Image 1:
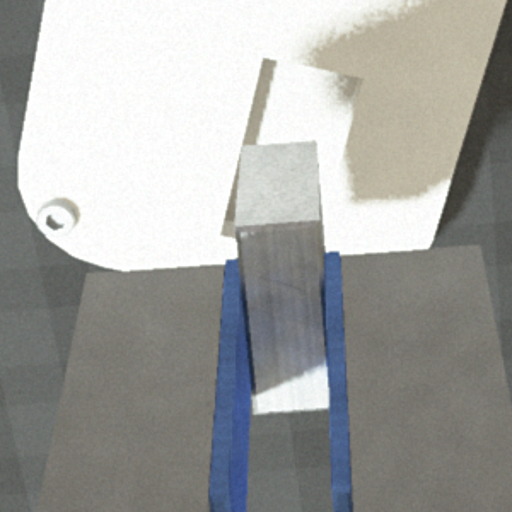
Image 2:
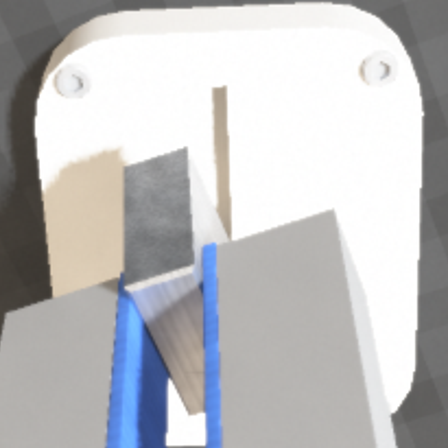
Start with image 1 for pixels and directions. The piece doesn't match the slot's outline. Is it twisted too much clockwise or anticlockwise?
anticlockwise
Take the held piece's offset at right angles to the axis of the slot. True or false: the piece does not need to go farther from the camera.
True
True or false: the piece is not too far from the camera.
False
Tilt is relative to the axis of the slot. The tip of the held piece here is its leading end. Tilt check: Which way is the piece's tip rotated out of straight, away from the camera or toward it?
The tip is rotated 7° away from the camera.
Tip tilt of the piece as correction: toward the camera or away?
As correction, the tip should be tilted 7° toward the camera.
